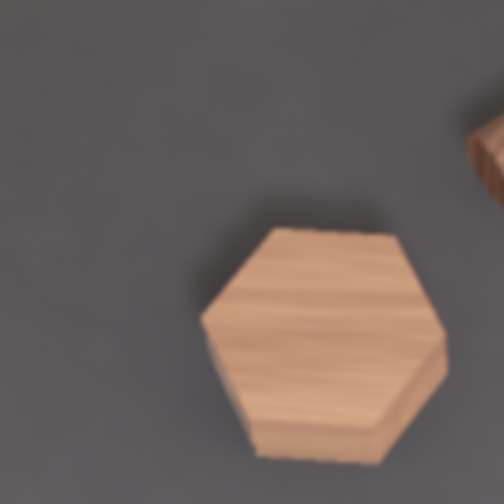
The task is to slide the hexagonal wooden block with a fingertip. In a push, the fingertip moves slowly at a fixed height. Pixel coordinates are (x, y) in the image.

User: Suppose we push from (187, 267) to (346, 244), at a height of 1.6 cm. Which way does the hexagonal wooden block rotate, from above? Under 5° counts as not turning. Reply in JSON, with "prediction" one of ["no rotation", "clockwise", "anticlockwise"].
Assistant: {"prediction": "clockwise"}
